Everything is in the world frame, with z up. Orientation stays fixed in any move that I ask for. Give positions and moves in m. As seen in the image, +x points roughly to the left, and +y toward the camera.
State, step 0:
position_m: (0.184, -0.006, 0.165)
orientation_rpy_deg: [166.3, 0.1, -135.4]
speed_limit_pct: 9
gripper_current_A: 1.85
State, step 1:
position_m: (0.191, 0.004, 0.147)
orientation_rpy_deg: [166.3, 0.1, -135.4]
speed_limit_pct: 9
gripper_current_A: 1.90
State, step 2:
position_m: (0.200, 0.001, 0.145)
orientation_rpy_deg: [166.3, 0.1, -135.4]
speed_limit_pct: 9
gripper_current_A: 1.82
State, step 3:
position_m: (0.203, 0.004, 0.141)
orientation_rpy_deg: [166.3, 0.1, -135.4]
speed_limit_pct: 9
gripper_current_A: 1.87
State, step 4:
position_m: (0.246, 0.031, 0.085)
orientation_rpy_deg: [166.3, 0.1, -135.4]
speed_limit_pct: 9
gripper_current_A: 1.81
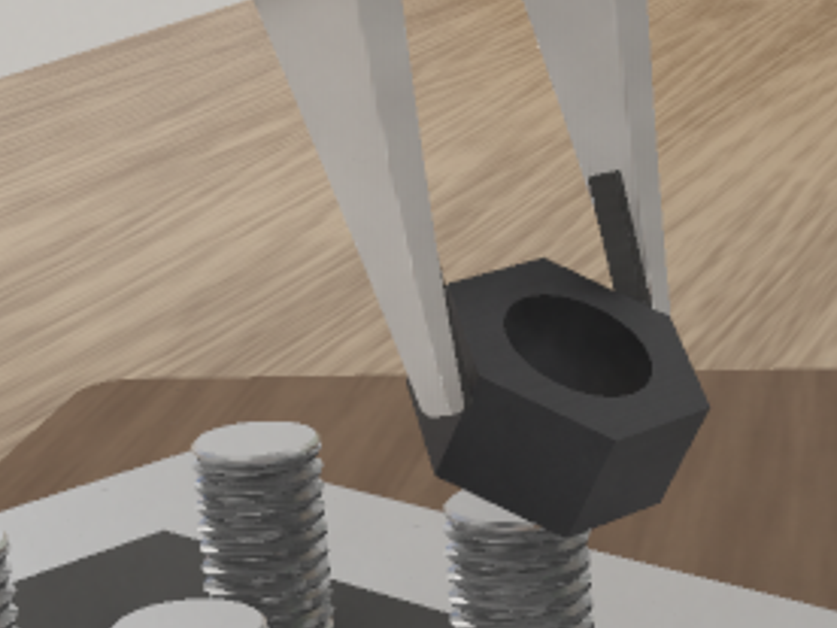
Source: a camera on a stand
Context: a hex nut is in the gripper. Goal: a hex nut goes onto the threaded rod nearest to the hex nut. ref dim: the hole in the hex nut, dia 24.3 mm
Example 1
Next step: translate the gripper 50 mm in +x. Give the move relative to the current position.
(0.050, 0.000, 0.000)
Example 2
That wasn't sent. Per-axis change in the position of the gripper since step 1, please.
(0.055, 0.027, -0.062)
